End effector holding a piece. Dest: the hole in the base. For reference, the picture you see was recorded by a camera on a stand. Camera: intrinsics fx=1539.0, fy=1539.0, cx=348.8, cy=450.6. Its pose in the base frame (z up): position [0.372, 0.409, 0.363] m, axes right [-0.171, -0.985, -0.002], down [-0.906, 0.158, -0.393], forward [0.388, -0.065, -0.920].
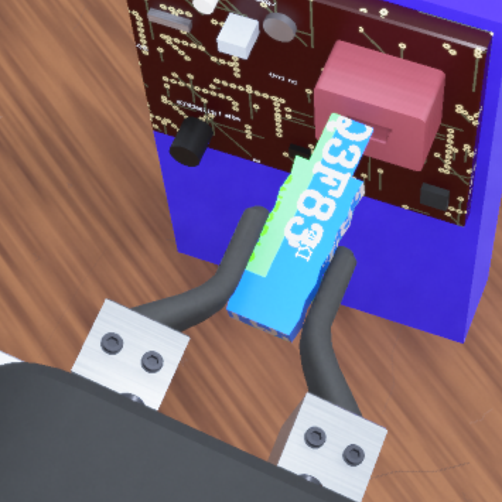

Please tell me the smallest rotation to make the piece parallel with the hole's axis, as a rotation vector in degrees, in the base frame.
[6, 10, 4]

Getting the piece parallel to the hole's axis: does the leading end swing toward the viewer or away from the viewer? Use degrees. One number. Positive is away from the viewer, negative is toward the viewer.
12

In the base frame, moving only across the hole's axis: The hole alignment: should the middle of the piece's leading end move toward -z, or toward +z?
-z

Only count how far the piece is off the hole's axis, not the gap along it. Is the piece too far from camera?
No

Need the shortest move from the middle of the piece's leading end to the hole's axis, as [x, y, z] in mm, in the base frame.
[-1.2, -2.2, -3.6]

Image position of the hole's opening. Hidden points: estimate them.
(368, 130)

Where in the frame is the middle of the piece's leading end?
(353, 124)

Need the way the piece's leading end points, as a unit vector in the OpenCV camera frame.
[0.41, -0.90, 0.17]

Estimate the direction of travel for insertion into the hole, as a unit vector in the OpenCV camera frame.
[0.34, -0.86, 0.37]

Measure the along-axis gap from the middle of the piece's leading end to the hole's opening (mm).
2 mm

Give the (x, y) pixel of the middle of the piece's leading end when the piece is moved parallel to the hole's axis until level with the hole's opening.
(357, 116)

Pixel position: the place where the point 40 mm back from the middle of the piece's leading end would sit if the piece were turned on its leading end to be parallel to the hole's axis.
(283, 285)
